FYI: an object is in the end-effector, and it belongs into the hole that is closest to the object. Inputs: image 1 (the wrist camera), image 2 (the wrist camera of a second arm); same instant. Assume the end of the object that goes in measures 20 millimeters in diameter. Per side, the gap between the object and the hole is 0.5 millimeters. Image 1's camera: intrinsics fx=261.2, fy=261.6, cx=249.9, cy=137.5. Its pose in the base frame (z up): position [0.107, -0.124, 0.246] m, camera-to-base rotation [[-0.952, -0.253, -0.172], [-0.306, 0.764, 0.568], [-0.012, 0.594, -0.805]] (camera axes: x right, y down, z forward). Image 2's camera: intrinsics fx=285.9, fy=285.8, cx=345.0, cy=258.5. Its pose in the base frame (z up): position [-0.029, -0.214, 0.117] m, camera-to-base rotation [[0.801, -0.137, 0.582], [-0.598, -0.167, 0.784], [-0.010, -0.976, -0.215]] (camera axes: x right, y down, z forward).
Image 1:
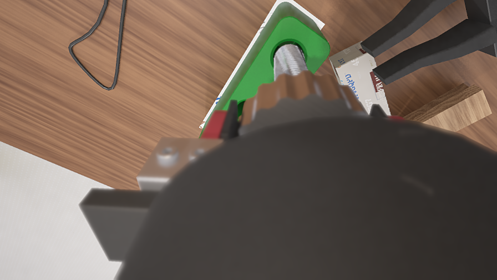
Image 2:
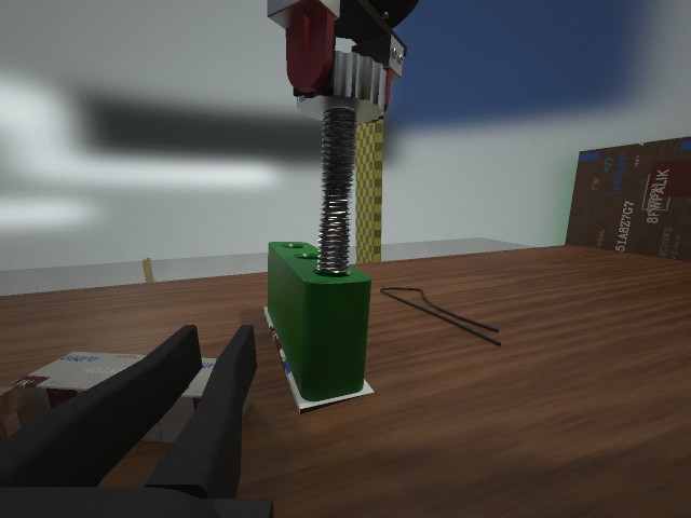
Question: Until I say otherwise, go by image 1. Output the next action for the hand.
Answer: It's lined up and straight, so slide it straight in.
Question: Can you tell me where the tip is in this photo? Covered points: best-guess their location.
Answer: (288, 58)
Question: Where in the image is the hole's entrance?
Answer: (288, 57)
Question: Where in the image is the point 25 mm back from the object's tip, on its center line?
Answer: (290, 71)
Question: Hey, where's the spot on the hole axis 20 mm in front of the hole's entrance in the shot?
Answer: (290, 67)
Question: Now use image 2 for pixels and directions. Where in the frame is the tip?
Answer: (332, 270)
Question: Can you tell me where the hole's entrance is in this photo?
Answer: (332, 272)
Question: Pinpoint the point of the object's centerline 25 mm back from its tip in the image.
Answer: (334, 229)
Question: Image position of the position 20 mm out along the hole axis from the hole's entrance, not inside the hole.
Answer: (334, 239)
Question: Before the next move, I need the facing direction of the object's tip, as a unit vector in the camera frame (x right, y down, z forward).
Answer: [-0.06, 0.98, 0.19]
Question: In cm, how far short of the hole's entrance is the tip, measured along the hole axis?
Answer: 0.12 cm
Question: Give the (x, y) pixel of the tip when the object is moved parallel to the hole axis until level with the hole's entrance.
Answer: (332, 272)
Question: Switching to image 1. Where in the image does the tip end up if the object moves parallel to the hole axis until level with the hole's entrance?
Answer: (288, 57)
